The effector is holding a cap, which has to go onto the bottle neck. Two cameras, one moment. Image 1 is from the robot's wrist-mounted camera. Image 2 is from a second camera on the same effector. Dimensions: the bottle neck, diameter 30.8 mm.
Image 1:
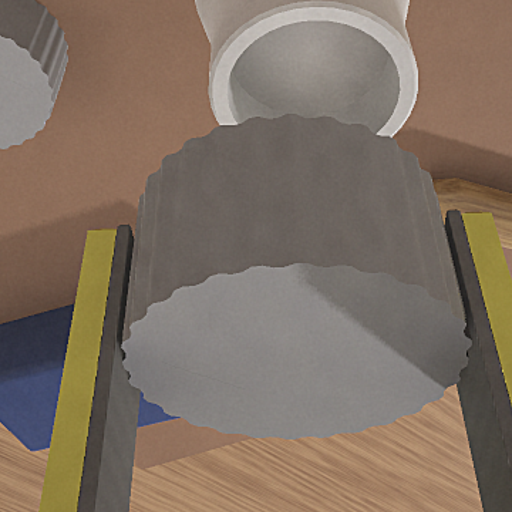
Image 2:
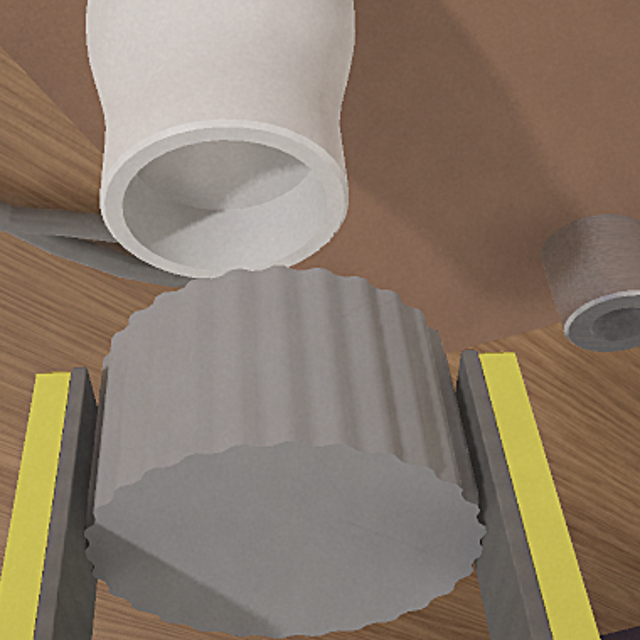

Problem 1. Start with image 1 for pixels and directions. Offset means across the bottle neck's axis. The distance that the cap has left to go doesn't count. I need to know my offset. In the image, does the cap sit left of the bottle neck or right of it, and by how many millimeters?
Left of it, 4.8 mm
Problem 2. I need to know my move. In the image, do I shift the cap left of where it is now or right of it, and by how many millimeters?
Right of it, 4.8 mm
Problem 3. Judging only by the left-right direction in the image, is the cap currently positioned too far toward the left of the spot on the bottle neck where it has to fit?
Yes
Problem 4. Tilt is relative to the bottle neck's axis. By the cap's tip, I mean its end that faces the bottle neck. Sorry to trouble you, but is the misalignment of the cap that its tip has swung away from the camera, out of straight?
No
